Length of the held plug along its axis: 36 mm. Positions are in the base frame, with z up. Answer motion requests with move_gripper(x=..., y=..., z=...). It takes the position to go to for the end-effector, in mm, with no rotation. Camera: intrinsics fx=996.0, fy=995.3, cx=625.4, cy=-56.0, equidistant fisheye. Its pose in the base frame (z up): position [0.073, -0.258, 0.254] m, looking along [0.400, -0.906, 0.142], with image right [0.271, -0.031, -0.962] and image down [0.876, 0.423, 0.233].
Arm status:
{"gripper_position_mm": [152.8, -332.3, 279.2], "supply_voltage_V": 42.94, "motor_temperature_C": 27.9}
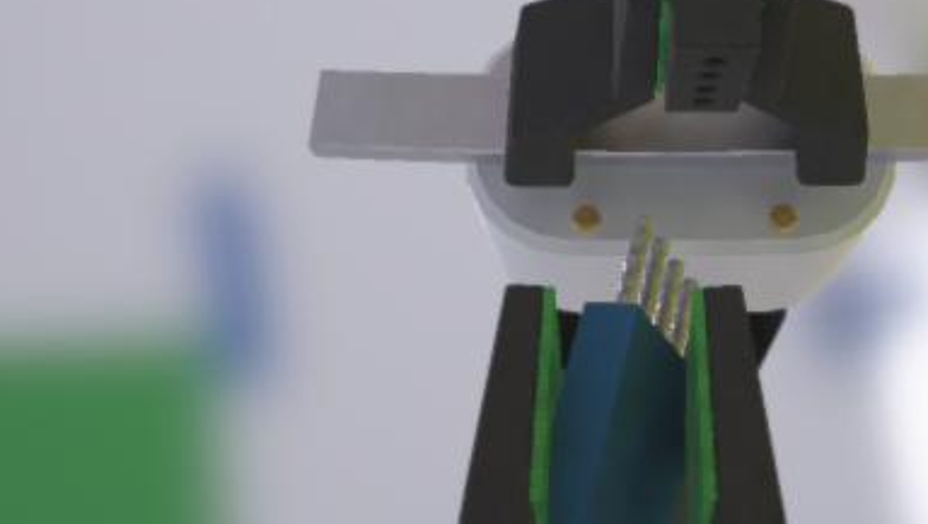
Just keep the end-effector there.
move_gripper(x=152.8, y=-332.3, z=279.2)
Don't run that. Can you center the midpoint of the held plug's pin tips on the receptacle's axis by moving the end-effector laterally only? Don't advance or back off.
move_gripper(x=156.8, y=-334.5, z=274.9)
